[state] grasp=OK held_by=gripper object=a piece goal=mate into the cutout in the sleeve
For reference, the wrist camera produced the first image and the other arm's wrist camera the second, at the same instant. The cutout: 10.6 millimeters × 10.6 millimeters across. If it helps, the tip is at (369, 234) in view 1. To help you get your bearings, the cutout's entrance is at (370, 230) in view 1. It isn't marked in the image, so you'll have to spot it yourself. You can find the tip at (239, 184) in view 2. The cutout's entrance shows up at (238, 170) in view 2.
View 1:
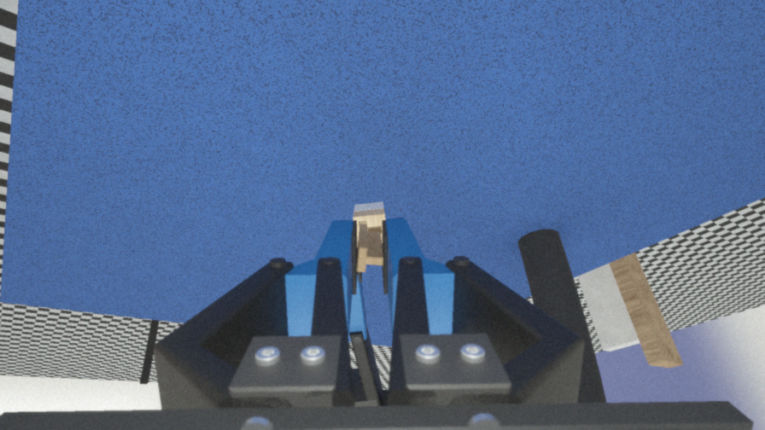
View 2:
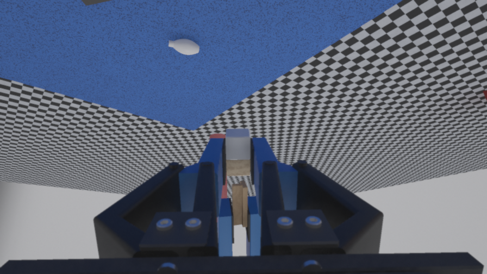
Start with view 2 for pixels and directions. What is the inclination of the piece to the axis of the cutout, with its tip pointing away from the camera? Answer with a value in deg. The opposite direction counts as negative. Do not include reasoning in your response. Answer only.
+1

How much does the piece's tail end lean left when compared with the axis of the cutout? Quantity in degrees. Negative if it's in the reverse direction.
+1

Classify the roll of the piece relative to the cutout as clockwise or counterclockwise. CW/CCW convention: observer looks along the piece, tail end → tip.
Clockwise

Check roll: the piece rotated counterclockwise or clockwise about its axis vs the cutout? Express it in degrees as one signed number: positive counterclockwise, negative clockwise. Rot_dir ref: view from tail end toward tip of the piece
-12

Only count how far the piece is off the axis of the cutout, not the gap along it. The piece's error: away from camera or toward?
Away from the camera.

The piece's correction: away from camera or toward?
Toward the camera.

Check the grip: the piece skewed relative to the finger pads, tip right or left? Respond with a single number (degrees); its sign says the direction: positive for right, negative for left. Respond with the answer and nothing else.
+1
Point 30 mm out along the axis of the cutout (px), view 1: (370, 250)
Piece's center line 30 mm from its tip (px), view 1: (370, 257)
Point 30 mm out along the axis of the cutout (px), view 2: (238, 206)
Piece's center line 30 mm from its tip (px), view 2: (239, 219)
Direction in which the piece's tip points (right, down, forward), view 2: [0.00, -0.93, -0.36]
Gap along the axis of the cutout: 0.012 m
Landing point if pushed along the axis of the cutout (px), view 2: (239, 169)
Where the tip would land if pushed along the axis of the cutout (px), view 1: (369, 227)

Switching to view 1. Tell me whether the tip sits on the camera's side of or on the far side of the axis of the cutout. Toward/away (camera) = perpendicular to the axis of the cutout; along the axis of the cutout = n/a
Camera's side

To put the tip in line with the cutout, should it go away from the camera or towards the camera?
Away
